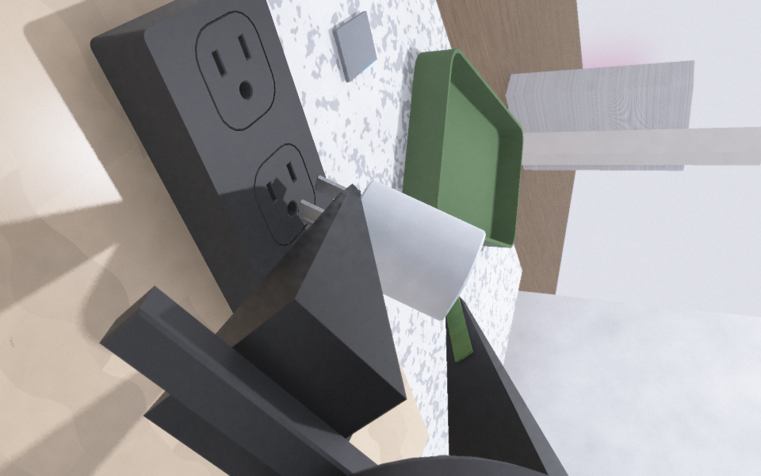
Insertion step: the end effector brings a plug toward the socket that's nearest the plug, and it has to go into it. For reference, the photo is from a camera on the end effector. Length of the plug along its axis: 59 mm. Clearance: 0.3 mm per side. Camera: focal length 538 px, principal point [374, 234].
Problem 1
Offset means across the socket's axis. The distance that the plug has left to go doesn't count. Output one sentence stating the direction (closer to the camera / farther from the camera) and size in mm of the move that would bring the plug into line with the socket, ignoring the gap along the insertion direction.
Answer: Move it 1.5 mm closer to the camera.

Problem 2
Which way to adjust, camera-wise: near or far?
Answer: Near.

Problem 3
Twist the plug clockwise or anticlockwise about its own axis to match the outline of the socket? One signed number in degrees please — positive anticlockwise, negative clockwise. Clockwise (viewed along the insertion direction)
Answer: -6

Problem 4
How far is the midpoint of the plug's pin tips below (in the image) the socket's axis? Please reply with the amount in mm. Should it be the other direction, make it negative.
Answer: 2.8

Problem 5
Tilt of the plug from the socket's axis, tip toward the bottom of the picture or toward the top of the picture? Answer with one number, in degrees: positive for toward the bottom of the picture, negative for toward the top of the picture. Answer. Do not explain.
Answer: -23

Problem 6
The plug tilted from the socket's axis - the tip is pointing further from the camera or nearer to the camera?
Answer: Nearer

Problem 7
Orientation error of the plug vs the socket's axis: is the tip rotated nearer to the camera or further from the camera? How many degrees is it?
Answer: Nearer, 21°

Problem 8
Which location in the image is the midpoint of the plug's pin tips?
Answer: [306, 203]

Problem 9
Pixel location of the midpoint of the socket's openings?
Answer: [287, 194]

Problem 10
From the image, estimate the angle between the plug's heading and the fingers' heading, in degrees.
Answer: 75°

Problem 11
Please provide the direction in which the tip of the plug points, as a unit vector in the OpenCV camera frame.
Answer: [-0.90, -0.42, 0.08]

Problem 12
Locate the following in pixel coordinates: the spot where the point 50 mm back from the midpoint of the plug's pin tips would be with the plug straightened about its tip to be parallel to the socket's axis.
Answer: [443, 209]

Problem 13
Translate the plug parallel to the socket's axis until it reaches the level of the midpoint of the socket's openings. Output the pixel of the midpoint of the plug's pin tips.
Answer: [289, 203]
